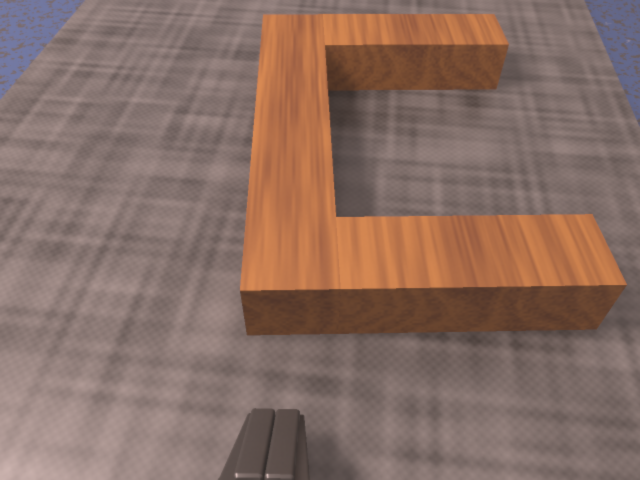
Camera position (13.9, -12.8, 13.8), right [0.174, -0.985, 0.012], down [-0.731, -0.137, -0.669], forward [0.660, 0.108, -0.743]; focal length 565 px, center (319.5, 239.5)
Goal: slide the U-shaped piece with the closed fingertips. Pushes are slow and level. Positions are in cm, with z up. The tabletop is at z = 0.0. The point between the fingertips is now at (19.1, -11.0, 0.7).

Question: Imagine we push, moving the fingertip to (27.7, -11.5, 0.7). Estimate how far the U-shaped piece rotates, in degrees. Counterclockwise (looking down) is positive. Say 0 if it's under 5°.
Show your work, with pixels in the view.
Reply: The push goes from (275, 439) to (346, 194).
In the view, it goes mostly up.
The center of mass is at (363, 140). Projected to the push's height, it's at (362, 149).
The push's line passes through the center of mass.
Pushing up, through the center of mass, slides it with almost no turn.
Answer: 0

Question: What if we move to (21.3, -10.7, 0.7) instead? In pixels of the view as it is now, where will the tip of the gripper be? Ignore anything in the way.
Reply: (283, 355)

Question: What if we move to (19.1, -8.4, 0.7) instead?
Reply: (168, 420)
